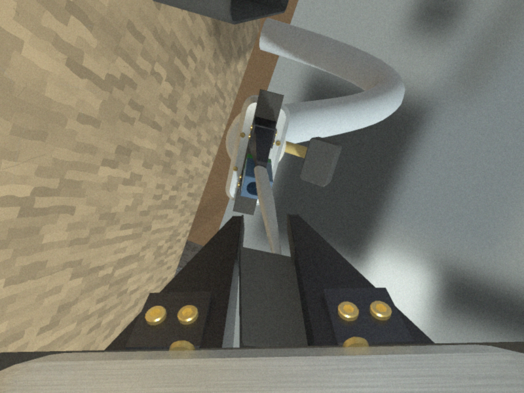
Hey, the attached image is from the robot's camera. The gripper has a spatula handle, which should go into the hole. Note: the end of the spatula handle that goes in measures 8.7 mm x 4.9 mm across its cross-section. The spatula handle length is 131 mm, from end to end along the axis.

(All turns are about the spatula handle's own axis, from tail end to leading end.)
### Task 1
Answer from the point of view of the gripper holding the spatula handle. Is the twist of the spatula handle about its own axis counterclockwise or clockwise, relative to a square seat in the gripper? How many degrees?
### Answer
Clockwise, 19°
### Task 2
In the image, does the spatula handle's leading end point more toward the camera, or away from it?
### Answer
Away
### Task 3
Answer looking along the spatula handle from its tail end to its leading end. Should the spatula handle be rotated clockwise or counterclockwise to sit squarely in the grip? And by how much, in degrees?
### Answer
Counterclockwise, 19°
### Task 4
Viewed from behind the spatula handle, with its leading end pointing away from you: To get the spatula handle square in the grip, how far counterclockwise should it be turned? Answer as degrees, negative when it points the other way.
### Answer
19
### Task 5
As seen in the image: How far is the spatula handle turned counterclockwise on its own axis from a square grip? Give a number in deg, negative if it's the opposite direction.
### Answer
-19
